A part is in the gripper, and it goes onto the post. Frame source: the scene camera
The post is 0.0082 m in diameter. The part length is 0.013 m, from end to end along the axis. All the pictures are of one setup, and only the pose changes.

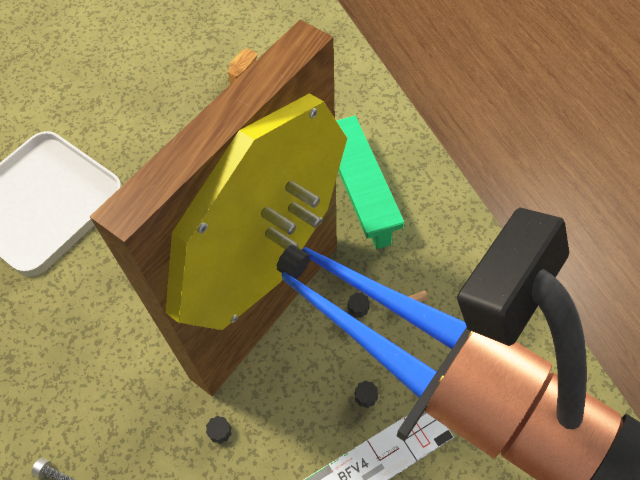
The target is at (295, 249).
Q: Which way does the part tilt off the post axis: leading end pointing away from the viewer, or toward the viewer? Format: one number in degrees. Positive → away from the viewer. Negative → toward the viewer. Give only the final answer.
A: -1

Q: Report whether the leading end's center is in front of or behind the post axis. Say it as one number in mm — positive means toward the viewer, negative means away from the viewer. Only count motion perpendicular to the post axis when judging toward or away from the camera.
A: 9.3

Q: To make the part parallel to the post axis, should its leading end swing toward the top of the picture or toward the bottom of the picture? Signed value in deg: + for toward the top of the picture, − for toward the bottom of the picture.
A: 1
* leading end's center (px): (285, 257)
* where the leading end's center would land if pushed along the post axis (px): (285, 257)

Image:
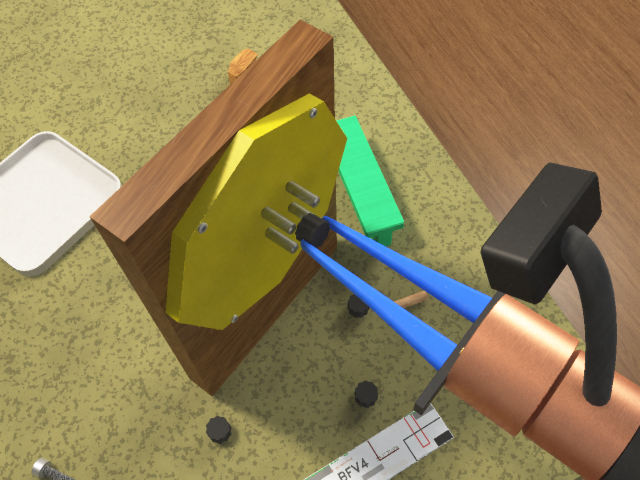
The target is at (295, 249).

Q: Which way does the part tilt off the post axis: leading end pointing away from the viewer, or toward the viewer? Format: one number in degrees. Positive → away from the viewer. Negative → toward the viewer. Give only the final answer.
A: 7

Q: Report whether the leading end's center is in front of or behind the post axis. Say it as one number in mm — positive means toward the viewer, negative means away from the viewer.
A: 20.2

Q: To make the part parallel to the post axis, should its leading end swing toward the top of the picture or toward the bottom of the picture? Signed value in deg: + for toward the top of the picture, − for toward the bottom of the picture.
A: 2
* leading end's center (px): (304, 226)
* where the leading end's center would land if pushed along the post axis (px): (300, 223)
